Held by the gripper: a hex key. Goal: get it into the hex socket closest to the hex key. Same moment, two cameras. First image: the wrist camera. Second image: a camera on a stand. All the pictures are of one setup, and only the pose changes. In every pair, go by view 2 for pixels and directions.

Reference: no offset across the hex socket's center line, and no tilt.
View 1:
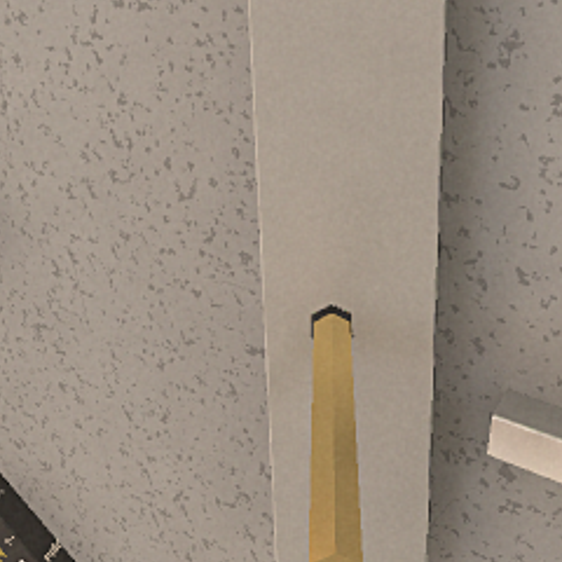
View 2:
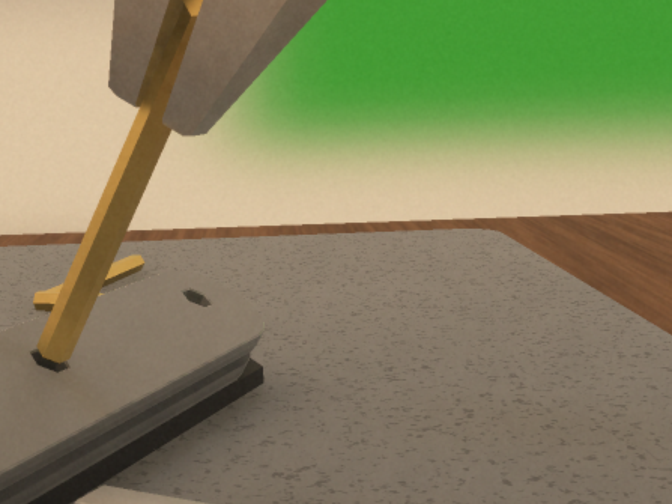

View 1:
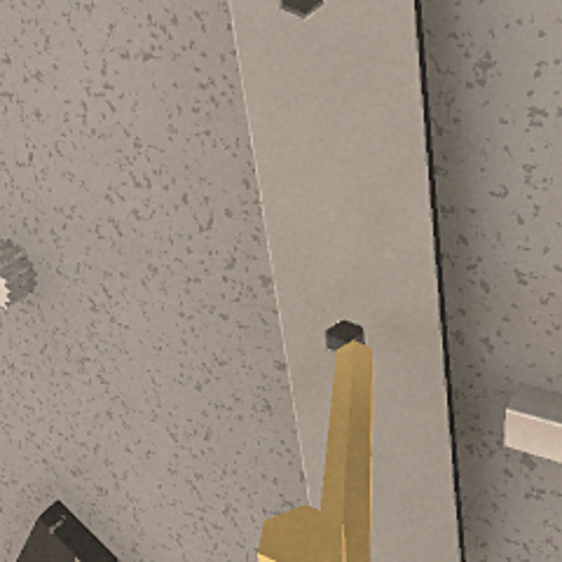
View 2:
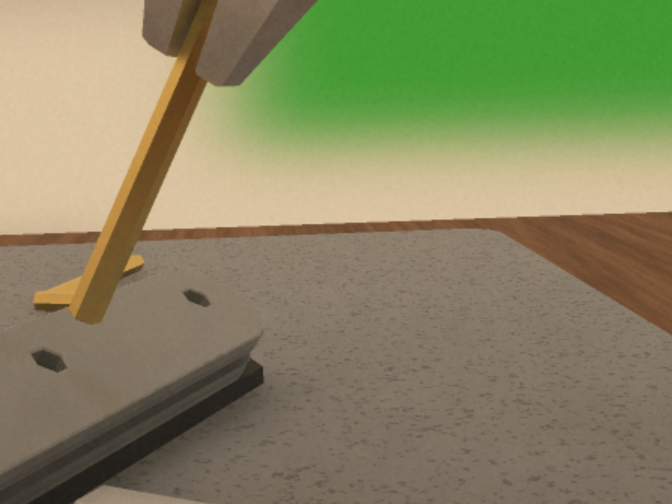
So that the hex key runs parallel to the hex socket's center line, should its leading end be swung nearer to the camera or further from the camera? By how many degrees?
further, 7°

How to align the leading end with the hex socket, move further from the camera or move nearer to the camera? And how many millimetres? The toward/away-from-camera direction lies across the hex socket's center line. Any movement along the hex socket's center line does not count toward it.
nearer, 2.0 mm
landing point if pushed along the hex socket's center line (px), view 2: [64, 360]
